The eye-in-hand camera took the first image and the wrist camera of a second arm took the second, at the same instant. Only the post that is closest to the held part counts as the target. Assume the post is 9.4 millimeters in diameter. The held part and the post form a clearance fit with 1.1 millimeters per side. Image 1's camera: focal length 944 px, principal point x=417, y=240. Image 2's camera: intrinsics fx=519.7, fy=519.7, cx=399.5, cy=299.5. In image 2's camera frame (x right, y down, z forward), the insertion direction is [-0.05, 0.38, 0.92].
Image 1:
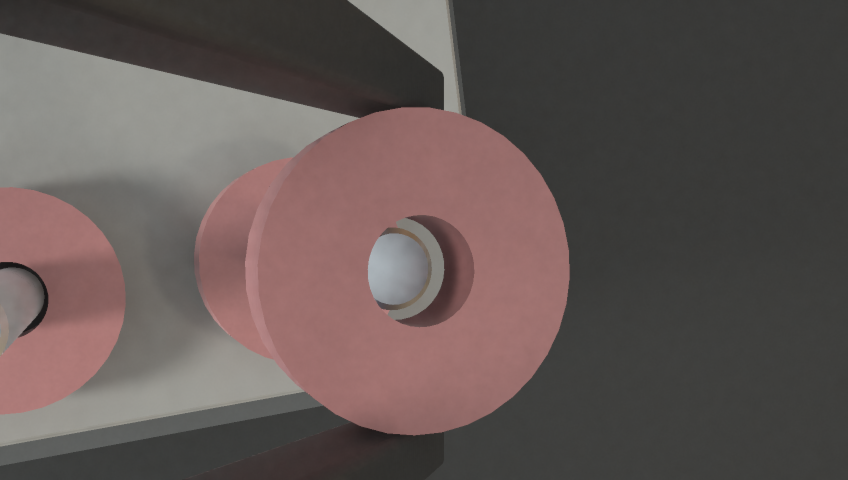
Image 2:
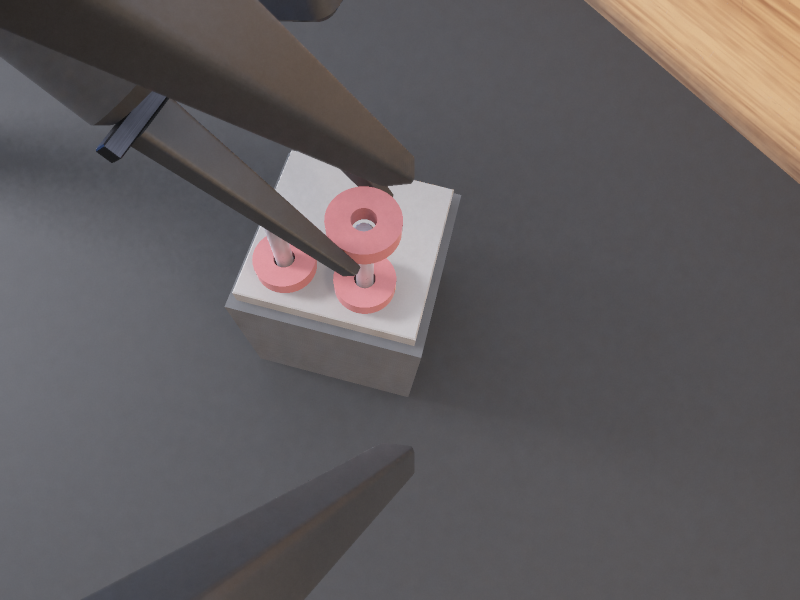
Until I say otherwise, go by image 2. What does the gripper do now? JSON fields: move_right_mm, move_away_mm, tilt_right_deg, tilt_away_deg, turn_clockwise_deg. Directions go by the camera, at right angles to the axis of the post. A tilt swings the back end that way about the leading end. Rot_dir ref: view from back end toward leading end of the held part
{"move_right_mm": -0.1, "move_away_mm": 0.0, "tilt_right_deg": 0, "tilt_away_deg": 0, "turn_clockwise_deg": 0}

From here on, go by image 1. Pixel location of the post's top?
x=394, y=269

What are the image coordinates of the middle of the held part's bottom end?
x=395, y=268

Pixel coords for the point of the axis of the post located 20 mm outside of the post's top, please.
x=457, y=275

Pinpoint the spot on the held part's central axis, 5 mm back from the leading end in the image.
x=409, y=269

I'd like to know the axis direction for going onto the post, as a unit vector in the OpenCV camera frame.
[-0.31, 0.00, 0.95]

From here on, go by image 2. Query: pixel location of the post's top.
x=363, y=230

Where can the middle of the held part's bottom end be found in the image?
x=364, y=230

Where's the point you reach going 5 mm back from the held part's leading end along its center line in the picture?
x=364, y=224

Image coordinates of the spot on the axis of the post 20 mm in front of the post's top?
x=363, y=206

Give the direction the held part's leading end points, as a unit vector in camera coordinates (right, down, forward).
[-0.05, 0.38, 0.92]

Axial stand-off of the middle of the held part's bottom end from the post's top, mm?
0.3 mm

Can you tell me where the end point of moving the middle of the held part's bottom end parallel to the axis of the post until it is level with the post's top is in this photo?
x=364, y=230

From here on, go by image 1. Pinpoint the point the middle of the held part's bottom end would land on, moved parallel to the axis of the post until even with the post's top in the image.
x=395, y=268
